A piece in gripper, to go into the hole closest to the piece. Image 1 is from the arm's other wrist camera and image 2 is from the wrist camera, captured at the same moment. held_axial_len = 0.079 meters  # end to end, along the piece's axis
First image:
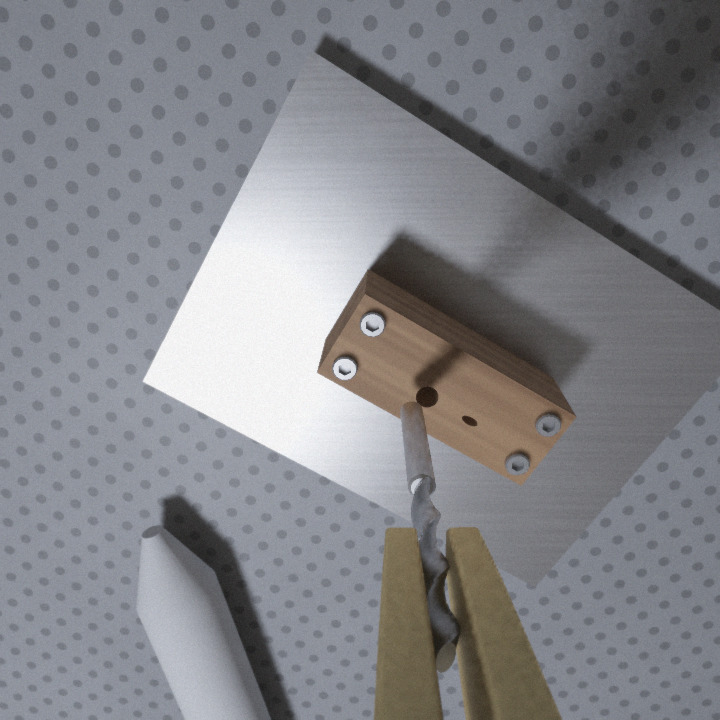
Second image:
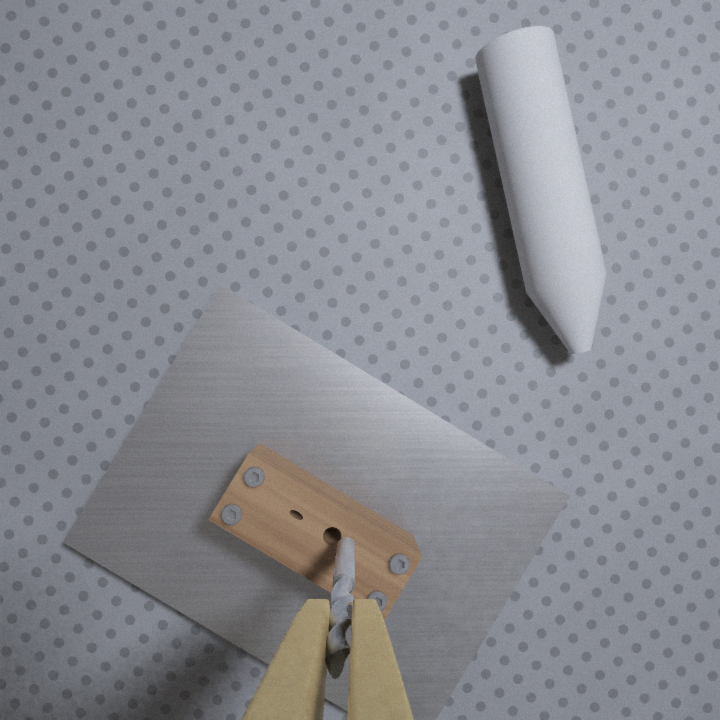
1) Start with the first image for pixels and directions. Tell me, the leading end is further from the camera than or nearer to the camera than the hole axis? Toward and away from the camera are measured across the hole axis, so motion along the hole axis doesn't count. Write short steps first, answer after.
The first image: leading end at (411, 410), hole at (427, 397)
The second image: leading end at (346, 545), hole at (332, 536)
Let g be the gap along the axis, d the offset away from the first image's camera, and s the offset to the right in the first image
s ≈ -4.4 mm
In the first image it looks 2.8 mm out along the axis: 0.42 g + 0.91 d + 0.03 s = 2.8
In the second image it looks 2.5 mm out along the axis: 0.25 g - 0.95 d + 0.17 s = 2.5
Solving: g = 9.2 mm, d = -1.0 mm
So: Nearer
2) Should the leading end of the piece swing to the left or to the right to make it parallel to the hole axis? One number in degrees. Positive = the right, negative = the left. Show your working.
Leading end at (411, 410)
50 mm back along its center line: (428, 531)
If it were straight, that would be at (421, 532)
The difference has a component of 7.2 px to the right
At about 5.57 px/mm, that's 7.2 / 5.57 = 1.3 mm
Its rear end leans asin(1.3 / 50) = 1° that way, so its leading end points to the left
So: 1
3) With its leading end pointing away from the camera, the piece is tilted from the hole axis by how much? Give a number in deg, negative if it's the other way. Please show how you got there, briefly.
If it were straight, the piece would be seen about 26° from end-on
It's seen about 26° from end-on
Its rear end leans 26 - 26 = 0°
So: 0
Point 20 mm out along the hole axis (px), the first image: (432, 432)
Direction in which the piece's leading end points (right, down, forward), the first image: [0.01, -0.36, 0.93]
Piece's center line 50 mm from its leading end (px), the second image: (341, 606)
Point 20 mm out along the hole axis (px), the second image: (331, 554)
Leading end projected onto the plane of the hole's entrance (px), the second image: (346, 537)
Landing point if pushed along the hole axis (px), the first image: (410, 395)
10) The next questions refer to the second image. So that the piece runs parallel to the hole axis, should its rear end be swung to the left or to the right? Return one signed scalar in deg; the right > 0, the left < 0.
1
